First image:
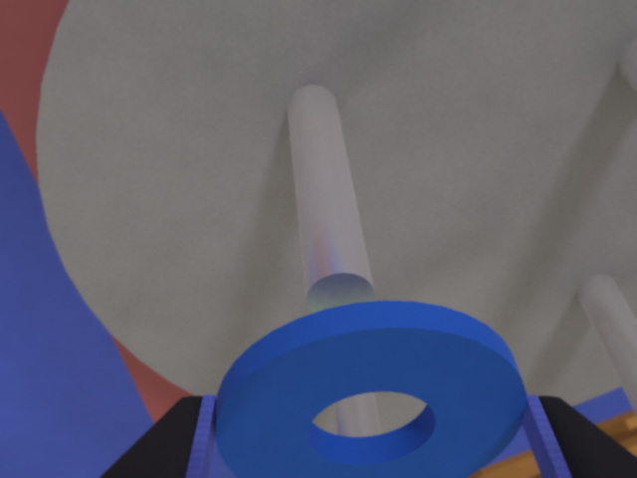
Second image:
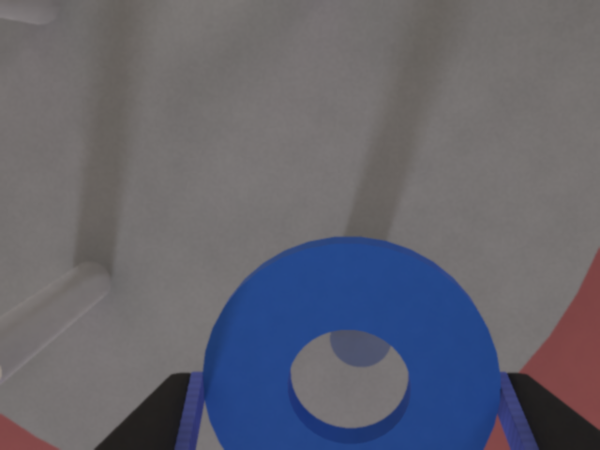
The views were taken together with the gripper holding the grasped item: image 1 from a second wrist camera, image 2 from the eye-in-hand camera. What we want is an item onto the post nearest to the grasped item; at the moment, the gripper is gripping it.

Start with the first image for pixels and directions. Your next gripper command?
It's lined up and straight, so slide it straight on.
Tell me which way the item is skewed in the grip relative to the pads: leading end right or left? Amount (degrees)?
4.9° left
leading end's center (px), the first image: (367, 402)
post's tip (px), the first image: (340, 297)
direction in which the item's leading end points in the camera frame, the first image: [-0.09, -0.67, 0.74]
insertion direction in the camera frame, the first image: [-0.08, -0.67, 0.74]
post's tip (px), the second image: (360, 338)
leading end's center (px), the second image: (349, 374)
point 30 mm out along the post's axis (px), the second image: (361, 429)
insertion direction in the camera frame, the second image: [0.08, -0.21, 0.97]
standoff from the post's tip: 18 mm
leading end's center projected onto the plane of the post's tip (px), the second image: (350, 328)
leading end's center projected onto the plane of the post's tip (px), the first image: (351, 304)
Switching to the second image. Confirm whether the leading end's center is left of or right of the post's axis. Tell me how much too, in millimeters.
2 mm left
